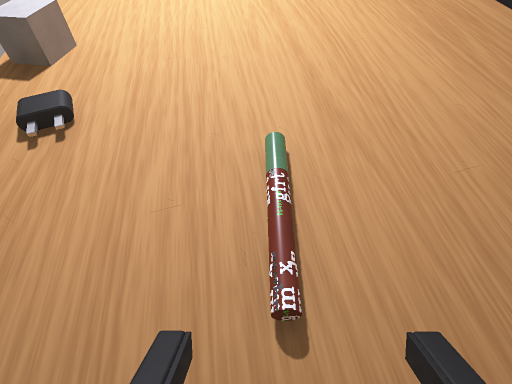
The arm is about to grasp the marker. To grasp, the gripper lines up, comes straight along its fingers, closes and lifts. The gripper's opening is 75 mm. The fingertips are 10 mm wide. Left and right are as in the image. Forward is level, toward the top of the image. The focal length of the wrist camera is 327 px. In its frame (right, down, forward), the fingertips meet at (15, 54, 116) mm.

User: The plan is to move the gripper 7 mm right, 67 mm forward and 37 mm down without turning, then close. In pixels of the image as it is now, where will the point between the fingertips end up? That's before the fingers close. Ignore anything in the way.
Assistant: (295, 240)

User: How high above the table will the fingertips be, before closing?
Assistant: 18 mm

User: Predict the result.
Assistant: It slips out as the fingers close.

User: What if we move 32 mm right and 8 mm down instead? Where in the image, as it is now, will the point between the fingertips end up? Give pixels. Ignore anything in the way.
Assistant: (382, 350)

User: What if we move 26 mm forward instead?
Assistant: (292, 276)
